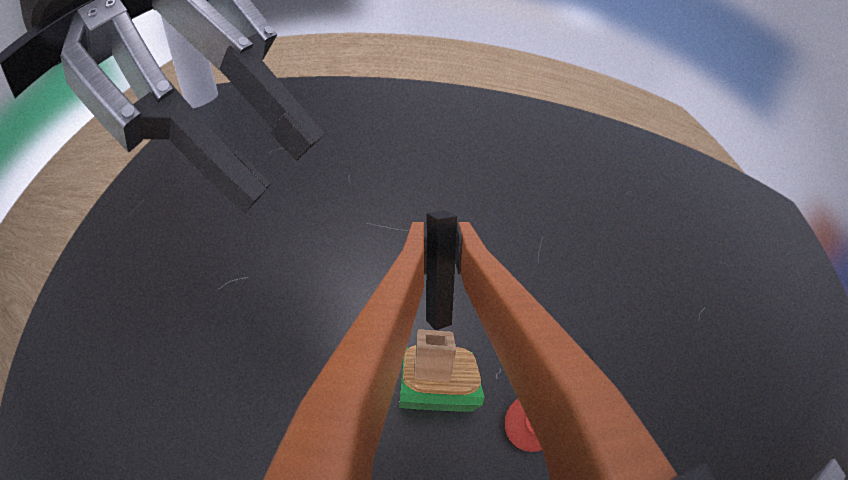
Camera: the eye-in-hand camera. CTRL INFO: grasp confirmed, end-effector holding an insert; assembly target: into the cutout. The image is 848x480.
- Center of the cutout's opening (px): (436, 339)
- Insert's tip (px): (438, 322)
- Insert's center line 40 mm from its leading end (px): (441, 237)
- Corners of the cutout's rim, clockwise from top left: (426, 333), (445, 335), (446, 345), (426, 343)
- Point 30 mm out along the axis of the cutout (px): (444, 280)
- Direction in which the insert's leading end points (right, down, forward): [0.00, 0.93, 0.38]
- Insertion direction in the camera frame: [-0.10, 0.97, 0.21]
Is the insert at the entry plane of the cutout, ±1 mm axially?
No
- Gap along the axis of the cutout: 11.9 mm
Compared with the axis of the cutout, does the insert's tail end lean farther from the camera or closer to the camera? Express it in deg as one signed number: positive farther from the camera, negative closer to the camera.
-11
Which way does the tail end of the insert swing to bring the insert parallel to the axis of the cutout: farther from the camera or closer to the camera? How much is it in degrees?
Farther, 11°
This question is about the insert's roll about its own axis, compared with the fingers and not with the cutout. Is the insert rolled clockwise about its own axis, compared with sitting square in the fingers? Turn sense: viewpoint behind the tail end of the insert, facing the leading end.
No
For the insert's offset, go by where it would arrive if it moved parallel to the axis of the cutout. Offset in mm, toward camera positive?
5.8 mm
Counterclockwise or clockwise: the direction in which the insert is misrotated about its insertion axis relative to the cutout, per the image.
counterclockwise
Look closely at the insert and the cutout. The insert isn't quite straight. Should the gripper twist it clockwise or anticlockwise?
clockwise
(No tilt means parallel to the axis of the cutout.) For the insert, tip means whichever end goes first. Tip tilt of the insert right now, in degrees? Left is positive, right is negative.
-5°
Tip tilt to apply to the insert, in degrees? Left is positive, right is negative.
+5°
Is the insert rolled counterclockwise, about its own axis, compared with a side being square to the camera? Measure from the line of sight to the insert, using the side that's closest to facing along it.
Yes
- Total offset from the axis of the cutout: 5.8 mm
